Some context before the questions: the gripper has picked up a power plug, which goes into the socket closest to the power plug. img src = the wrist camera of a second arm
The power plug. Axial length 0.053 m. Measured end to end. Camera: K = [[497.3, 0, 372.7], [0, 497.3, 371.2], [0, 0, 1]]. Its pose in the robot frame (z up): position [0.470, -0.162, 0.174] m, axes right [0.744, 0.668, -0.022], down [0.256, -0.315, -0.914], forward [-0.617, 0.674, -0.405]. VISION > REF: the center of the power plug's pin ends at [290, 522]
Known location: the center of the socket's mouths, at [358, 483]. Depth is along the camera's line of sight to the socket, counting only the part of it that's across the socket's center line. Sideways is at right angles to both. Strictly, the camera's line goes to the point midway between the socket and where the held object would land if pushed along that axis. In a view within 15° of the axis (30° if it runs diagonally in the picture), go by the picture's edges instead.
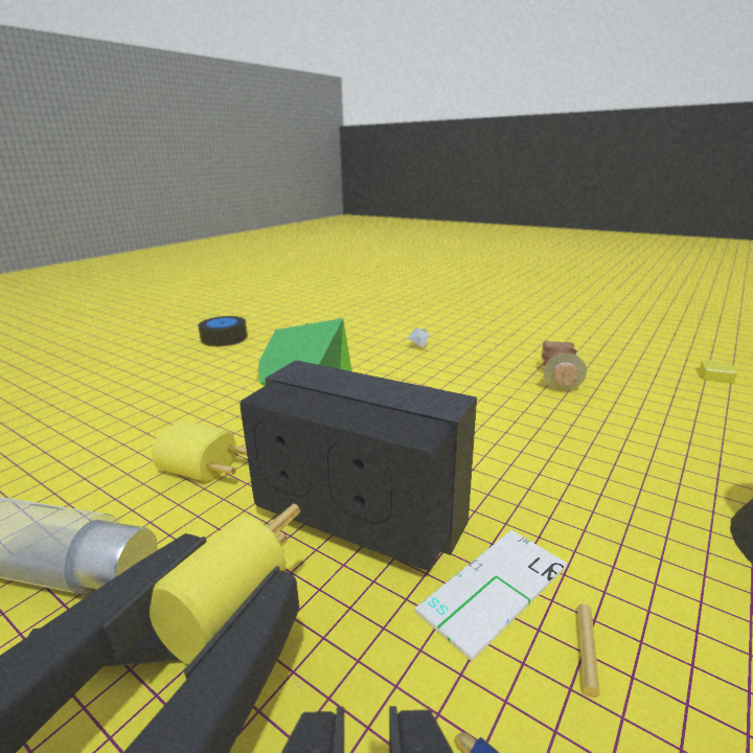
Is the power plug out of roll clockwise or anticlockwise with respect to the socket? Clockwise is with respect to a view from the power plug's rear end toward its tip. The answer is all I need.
Clockwise
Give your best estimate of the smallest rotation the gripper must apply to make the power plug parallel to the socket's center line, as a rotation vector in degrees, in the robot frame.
[0, 0, 2]
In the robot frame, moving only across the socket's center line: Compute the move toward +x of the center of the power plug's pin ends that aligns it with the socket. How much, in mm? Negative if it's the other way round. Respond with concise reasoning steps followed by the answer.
Move to the right ≈ 9.2 mm, along [0.78, 0.19, -0.60]
Move further from the camera ≈ -6.3 mm, along [-0.58, -0.14, -0.80]
x: 9.2 × 0.78 + -6.3 × -0.58 = 10.8 mm
=> +10.8
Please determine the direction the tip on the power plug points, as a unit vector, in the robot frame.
[-0.20, 0.98, 0.00]
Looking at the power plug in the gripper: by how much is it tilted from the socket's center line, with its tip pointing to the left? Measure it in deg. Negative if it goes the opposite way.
-2
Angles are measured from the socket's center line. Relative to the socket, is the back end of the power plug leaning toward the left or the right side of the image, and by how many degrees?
Toward the left side, 2 degrees
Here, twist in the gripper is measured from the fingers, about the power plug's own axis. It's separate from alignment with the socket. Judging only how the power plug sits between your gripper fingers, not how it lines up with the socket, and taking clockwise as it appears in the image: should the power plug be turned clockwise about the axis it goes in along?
No
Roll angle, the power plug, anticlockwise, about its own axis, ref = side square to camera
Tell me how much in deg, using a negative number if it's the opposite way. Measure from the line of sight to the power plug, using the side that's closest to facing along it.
+15
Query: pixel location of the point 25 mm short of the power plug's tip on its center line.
[243, 565]
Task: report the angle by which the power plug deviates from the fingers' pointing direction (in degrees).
4°
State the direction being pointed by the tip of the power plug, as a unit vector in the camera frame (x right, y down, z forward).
[0.51, -0.36, 0.78]
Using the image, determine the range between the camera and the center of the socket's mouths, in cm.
21.9 cm
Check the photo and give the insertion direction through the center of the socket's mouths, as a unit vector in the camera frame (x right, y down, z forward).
[0.48, -0.37, 0.80]
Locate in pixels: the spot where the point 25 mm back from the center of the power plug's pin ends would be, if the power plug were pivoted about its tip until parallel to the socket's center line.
[245, 566]
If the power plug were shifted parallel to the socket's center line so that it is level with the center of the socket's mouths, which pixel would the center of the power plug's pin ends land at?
[336, 475]
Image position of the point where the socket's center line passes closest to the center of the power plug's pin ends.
[314, 532]
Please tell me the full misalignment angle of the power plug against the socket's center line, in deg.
2°
